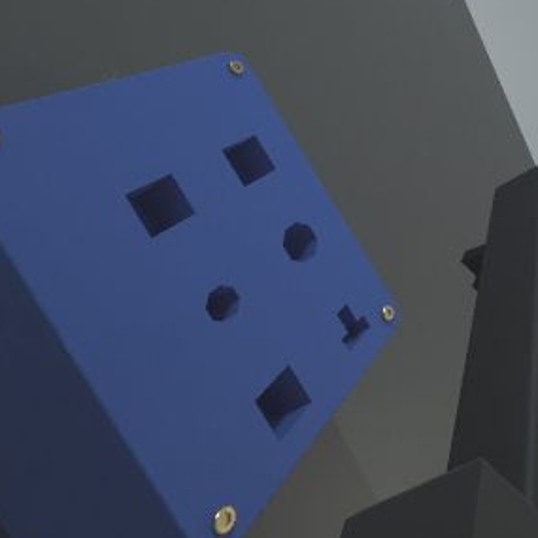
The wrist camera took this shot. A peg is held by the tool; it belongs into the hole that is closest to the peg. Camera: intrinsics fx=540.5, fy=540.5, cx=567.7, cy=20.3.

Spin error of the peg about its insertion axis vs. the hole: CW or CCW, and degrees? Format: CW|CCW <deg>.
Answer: CCW 17
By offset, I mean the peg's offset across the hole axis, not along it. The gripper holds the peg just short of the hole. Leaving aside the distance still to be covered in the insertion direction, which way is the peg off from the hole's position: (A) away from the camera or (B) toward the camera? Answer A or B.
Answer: B
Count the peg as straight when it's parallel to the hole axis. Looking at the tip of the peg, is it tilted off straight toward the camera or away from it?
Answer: Away
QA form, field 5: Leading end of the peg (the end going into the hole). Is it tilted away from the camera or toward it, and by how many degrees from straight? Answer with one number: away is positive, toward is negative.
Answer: 11°
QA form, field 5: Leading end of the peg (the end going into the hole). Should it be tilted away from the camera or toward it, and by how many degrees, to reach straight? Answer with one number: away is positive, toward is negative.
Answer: -11°
